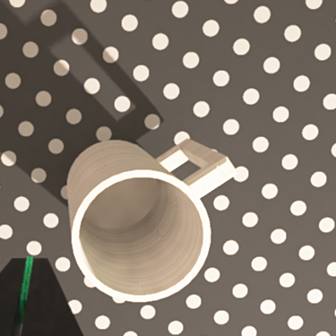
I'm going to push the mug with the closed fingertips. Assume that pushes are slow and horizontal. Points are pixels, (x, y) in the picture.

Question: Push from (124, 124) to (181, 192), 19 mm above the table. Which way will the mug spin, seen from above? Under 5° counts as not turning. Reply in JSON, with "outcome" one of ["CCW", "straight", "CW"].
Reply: {"outcome": "CW"}
